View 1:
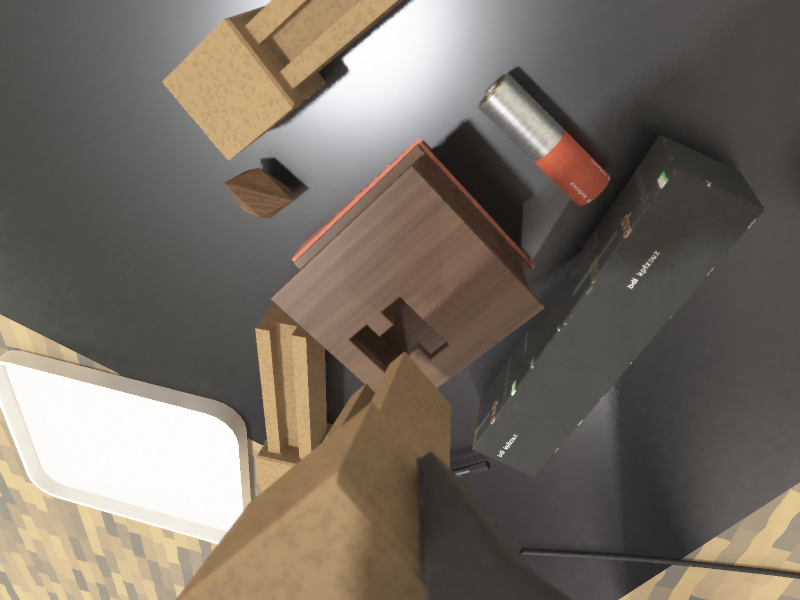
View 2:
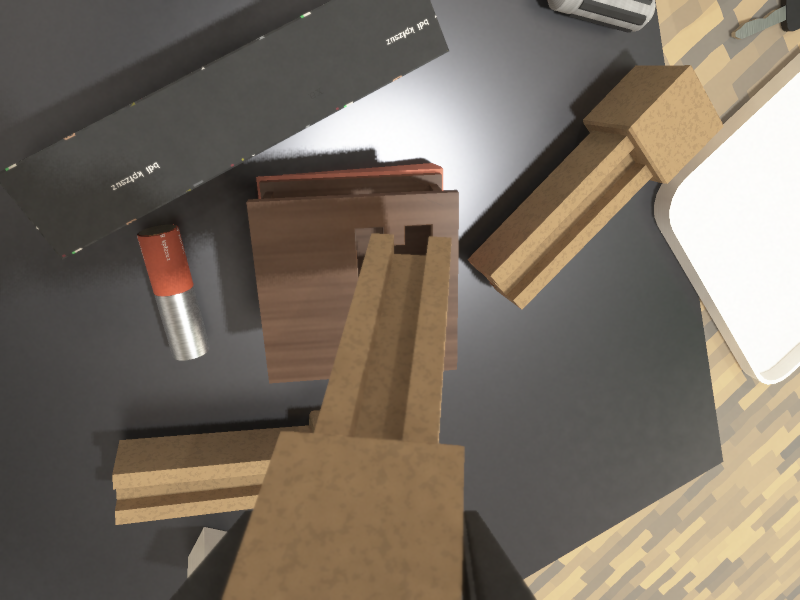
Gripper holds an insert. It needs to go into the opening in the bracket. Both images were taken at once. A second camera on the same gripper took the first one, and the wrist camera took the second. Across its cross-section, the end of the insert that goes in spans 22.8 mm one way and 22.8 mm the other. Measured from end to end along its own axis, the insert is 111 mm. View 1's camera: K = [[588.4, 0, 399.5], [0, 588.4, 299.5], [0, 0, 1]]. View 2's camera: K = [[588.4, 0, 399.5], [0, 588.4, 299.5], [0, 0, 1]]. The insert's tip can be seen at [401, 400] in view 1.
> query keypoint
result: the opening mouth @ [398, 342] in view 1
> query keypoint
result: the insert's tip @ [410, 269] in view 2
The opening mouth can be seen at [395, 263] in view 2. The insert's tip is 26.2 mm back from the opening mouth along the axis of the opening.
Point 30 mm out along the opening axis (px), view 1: [391, 389]
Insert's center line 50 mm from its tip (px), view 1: [382, 459]
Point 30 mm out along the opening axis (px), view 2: [404, 295]
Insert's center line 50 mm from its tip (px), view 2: [391, 389]
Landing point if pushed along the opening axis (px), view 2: [401, 244]
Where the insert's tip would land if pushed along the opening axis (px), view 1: [406, 358]

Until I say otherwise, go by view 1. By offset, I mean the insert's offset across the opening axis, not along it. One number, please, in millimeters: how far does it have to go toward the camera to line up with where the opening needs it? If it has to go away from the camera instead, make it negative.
+6.0 mm

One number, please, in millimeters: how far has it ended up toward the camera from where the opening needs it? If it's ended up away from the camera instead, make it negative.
-6.0 mm

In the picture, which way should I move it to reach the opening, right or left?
left

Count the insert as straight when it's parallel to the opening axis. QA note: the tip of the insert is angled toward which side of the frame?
Right

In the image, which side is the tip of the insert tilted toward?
Right

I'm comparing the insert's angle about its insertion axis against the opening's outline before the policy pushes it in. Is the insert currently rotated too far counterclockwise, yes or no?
No.

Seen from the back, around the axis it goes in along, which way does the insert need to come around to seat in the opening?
Counterclockwise

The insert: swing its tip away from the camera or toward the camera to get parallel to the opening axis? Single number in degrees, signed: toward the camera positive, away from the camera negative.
+18

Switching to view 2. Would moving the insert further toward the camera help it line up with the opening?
No

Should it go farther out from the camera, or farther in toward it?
Farther out from the camera, 5.7 mm.

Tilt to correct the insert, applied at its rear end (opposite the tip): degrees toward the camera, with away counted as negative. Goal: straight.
10°

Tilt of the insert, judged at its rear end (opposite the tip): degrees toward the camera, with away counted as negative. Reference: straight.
-10°
